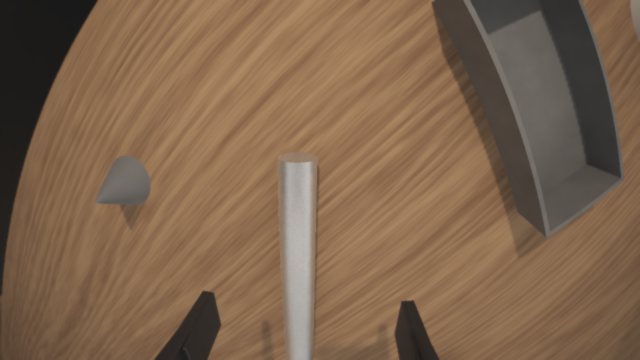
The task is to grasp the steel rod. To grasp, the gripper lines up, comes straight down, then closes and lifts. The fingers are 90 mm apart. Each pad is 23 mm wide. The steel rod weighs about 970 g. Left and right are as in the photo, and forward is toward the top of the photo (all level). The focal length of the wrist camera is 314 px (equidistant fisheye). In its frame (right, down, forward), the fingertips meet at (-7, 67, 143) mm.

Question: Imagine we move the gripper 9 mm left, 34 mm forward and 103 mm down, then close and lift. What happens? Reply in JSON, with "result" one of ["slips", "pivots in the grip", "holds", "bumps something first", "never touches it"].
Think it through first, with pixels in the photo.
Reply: Open fingertips: (245, 179) and (366, 182)
Their height above the table: 9 mm
Way in: clear.
The fingers overlap it by 19 mm from their tips.
Width at the pads: 28 mm
Once gripped, the pads press on it head-on.
Weight: about 970 g
Center of mass: (297, 276), 82 mm horizontally from the middle of where it's gripped
That's more twist than the pads can resist.
Answer: {"result": "pivots in the grip"}
